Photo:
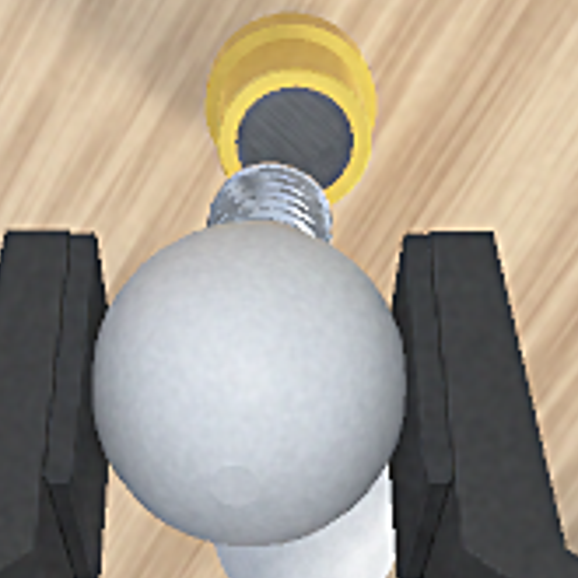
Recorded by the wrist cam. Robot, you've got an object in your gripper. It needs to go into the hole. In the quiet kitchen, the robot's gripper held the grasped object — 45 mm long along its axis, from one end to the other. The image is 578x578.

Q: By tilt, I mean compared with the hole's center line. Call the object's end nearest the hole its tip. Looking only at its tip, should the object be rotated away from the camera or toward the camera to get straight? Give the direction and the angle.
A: Away from the camera, 6°
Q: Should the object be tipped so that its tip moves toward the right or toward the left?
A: Its tip should move toward the left.
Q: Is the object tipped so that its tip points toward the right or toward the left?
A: Its tip points toward the right.
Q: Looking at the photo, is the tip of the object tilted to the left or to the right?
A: To the right.
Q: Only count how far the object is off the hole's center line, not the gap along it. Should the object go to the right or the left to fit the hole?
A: It should go to the right.
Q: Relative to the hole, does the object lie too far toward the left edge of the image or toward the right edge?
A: It lies too far toward the left edge.
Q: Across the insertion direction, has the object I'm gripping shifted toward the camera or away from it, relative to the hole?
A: It has shifted away from the camera.
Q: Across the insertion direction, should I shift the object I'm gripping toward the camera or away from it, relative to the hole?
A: I should shift it toward the camera.
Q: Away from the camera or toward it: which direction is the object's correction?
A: Toward the camera.
